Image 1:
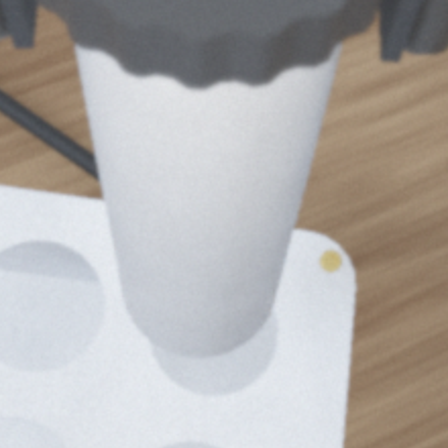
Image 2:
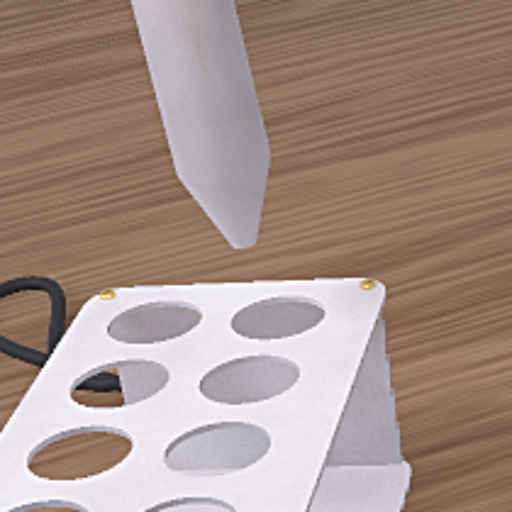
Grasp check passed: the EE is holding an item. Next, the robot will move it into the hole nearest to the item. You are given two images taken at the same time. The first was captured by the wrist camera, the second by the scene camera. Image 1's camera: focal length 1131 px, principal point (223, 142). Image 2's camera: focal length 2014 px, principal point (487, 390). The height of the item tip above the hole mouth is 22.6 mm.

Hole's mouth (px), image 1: (213, 329)
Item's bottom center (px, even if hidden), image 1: (198, 317)
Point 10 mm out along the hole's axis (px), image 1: (219, 320)
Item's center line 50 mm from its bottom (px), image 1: (201, 220)
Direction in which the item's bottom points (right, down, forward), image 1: [-0.03, 0.40, 0.92]
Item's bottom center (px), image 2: (244, 244)
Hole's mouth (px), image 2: (278, 317)
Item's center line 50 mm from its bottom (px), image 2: (197, 58)
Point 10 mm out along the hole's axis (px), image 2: (272, 283)
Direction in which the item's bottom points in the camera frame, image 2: [0.19, 0.90, 0.39]
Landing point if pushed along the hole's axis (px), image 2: (258, 321)
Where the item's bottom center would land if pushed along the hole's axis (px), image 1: (186, 337)
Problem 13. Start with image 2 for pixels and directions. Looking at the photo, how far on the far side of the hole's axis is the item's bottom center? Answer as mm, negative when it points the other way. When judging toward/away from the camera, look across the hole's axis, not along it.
-1
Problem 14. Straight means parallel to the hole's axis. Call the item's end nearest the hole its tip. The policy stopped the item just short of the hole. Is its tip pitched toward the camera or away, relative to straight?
Its tip is pitched toward the camera.
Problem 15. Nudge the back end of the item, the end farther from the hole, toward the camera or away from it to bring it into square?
Toward the camera
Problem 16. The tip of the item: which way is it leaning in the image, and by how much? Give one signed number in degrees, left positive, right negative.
-4°
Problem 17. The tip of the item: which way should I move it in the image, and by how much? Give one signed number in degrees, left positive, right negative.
4°
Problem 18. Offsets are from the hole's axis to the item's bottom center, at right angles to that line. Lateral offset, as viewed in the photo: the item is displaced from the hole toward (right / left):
Left
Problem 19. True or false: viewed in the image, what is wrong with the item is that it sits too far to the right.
False
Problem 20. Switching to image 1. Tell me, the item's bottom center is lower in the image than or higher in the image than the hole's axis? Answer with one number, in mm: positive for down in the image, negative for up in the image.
+2
